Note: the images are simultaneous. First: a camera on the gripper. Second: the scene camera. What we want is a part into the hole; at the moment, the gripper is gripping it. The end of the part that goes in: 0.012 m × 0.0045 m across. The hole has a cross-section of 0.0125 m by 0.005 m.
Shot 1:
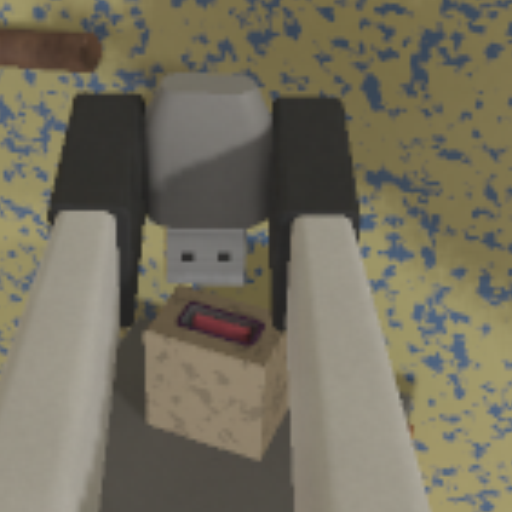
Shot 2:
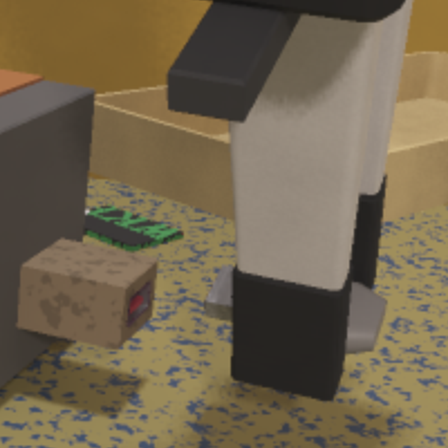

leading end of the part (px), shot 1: [205, 275]
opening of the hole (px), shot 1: [220, 323]
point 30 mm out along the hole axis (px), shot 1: [223, 177]
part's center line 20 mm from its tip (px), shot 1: [207, 170]
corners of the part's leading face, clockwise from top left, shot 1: [167, 265], [244, 267], [245, 286], [165, 284]
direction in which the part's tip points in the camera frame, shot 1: [-0.03, 0.90, 0.43]
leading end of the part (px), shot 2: [213, 290]
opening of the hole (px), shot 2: [139, 303]
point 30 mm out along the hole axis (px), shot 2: [277, 333]
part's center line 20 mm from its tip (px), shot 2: [308, 310]
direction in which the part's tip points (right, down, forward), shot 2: [-0.94, -0.21, 0.28]
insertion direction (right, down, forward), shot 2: [-0.94, -0.21, 0.28]
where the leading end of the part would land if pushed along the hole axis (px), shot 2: [142, 275]
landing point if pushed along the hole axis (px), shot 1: [204, 347]
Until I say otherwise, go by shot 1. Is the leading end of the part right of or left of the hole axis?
left
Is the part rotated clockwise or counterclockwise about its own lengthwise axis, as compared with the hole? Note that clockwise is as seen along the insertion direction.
counterclockwise
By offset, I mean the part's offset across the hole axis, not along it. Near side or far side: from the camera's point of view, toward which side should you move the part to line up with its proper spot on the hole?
Far side
